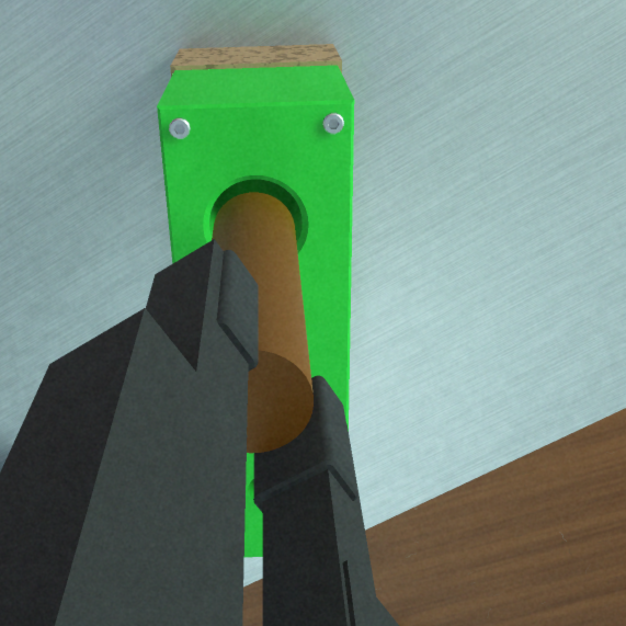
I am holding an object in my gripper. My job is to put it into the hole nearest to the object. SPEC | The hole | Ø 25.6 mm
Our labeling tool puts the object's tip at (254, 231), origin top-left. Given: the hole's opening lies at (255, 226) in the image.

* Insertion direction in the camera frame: [-0.02, -0.46, 0.89]
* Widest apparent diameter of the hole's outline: 93 px
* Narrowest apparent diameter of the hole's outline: 87 px
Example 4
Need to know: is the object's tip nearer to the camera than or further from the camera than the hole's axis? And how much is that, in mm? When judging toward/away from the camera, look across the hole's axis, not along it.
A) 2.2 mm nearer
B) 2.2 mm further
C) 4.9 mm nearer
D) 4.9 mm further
C
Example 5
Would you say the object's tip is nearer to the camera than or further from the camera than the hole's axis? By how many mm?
4.9 mm nearer
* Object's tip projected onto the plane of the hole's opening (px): (254, 209)
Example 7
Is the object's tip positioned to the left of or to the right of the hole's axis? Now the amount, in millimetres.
0.4 mm left
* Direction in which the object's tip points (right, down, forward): [-0.02, -0.46, 0.89]
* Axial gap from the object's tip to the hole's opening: 16.0 mm
